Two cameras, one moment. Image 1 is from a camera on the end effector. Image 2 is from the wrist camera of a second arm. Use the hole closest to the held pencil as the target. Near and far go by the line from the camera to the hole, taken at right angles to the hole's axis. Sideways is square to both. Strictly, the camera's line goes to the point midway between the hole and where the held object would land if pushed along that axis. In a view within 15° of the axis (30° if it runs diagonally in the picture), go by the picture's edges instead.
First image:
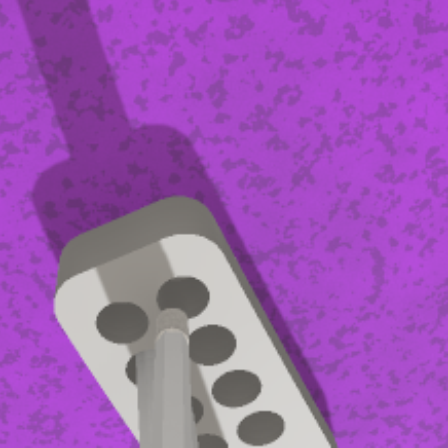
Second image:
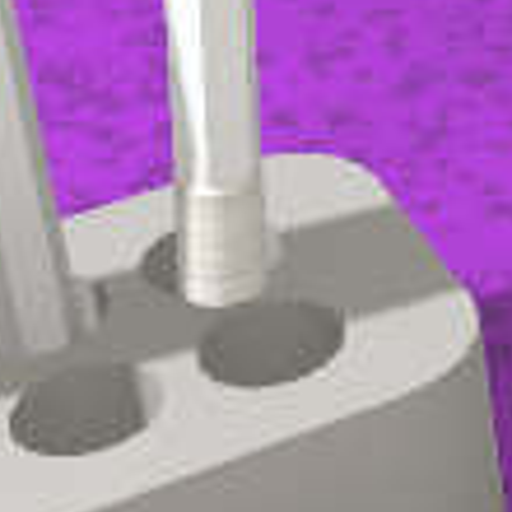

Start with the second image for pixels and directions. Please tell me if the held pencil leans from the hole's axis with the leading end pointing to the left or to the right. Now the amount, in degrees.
Left, 6 degrees

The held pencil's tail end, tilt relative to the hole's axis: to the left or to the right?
Right

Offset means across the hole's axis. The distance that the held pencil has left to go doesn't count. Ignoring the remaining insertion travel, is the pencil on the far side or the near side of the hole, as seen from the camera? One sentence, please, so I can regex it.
It is on the far side.

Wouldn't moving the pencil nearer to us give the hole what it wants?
Yes

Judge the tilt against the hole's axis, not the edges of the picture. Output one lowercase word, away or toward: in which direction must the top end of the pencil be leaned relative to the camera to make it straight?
toward

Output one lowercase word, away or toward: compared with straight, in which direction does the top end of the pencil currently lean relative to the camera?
away

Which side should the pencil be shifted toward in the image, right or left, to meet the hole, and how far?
Right, 4 mm
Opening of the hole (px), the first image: [183, 298]
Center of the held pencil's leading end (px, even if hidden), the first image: [172, 320]
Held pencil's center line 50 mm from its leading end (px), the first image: [171, 416]
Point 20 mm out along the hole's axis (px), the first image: [189, 336]
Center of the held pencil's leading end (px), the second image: [223, 292]
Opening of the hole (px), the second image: [271, 342]
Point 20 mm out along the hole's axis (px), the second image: [242, 175]
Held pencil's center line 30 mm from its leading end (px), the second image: [211, 24]
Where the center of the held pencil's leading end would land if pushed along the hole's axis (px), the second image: [230, 328]
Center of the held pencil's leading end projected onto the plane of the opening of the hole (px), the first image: [171, 311]

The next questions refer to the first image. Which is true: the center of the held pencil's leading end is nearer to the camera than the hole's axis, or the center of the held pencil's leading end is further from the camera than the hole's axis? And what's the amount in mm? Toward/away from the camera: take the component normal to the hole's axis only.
Further, 4 mm

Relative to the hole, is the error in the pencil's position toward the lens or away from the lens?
Away from the lens
